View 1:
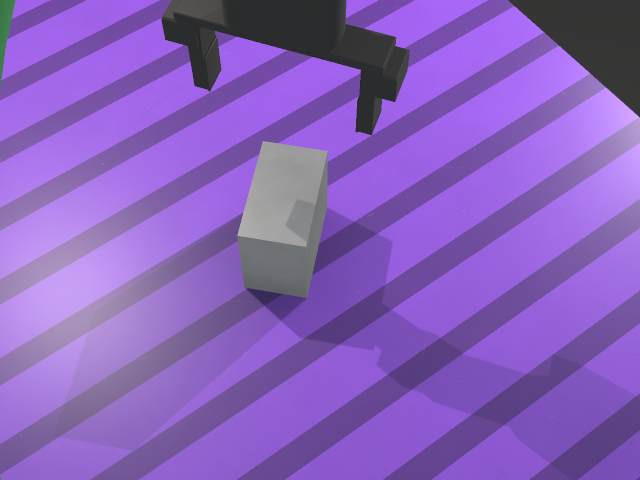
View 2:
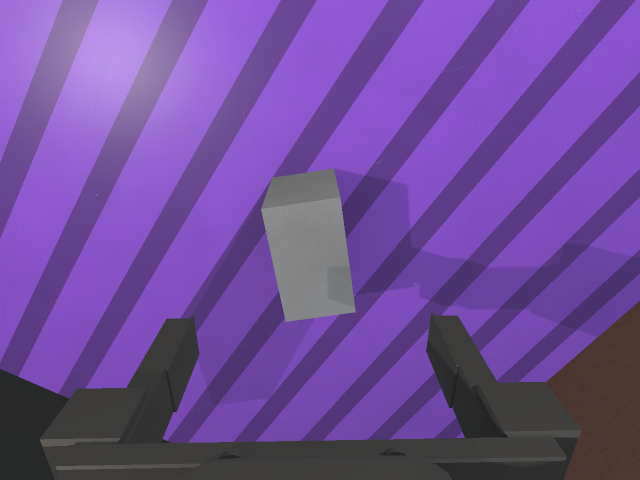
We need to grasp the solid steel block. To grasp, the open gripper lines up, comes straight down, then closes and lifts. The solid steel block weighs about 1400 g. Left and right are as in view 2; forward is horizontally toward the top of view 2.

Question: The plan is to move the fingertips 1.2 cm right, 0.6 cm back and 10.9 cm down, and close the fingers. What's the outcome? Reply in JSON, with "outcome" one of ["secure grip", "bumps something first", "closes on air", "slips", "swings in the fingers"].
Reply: {"outcome": "secure grip"}

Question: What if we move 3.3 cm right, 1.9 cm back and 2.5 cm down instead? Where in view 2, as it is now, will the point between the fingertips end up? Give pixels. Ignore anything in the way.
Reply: (389, 332)

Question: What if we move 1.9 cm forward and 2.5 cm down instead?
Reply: (312, 255)
